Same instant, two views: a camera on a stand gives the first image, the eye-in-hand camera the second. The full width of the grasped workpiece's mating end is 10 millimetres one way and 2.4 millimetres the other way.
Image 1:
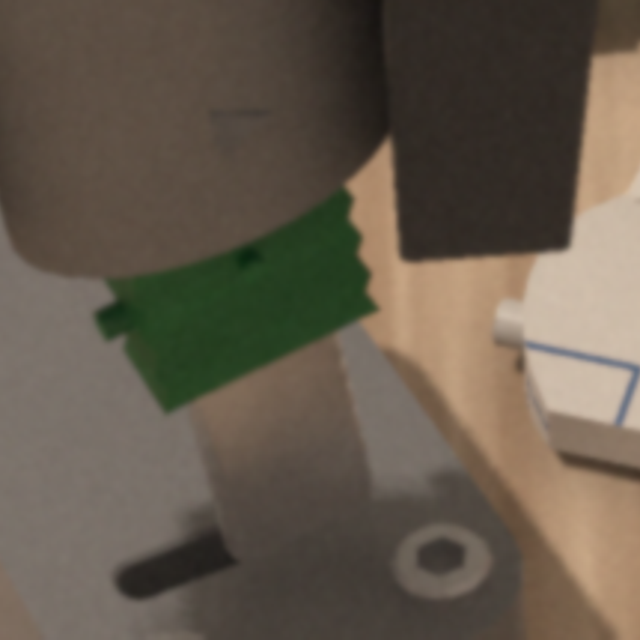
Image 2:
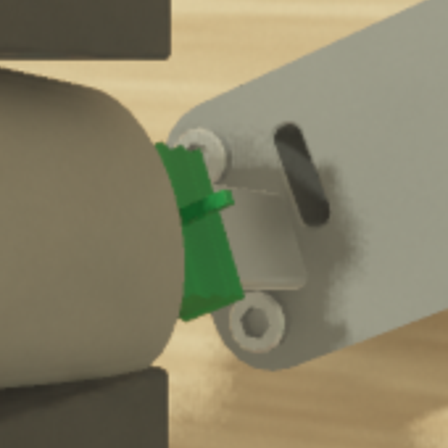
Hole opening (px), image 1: x=200, y=553

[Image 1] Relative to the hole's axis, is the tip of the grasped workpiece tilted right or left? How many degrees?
Right, 7 degrees

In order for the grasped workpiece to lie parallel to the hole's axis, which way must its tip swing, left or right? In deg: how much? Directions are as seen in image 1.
Left, 7 degrees
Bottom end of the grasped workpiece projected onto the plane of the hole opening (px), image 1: x=304, y=548
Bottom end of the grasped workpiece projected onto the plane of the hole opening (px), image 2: x=296, y=239

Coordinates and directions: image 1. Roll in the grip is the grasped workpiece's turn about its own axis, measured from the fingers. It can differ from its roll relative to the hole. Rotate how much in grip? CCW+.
-24°
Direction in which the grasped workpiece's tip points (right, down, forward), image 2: [0.39, 0.12, 0.91]

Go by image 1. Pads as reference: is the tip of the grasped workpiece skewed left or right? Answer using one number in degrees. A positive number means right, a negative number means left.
+7
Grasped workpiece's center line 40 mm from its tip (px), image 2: x=27, y=223
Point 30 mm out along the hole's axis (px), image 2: x=143, y=189
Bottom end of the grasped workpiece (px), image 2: x=286, y=241
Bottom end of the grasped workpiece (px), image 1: x=302, y=520

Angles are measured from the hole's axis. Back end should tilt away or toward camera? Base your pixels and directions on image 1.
away

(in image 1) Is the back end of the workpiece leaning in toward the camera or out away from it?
toward
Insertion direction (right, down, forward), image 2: [0.34, 0.01, 0.94]
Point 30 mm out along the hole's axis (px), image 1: x=160, y=188
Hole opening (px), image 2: x=300, y=175

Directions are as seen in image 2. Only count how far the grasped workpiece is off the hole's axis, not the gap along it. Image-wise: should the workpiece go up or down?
Up
